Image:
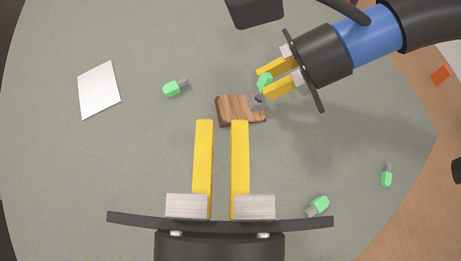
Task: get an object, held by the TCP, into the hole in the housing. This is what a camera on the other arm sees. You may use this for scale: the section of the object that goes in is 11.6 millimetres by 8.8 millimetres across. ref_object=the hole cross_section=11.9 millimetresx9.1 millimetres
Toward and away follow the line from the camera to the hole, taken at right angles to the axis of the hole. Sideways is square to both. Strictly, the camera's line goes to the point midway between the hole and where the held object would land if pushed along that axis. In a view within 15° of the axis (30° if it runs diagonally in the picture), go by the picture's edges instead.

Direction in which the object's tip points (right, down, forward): [-0.15, 0.54, 0.83]
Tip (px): [259, 96]
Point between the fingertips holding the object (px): [263, 85]
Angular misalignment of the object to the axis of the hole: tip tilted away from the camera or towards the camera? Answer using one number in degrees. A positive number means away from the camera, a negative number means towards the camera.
-8
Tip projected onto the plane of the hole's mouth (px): [258, 98]
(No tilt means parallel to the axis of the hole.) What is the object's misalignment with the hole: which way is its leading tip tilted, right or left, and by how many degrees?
Right, 9 degrees
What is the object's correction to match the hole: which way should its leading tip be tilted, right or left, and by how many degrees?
Left, 9 degrees
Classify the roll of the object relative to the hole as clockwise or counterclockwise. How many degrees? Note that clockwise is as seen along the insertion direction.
Hard to tell from this view: probably between 11° clockwise and 24° counterclockwise. A closer look or another angle would help.
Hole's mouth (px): [258, 98]
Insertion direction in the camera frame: [-0.20, 0.36, 0.91]
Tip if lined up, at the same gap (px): [259, 97]
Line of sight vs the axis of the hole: 40°
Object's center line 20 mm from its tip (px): [264, 85]
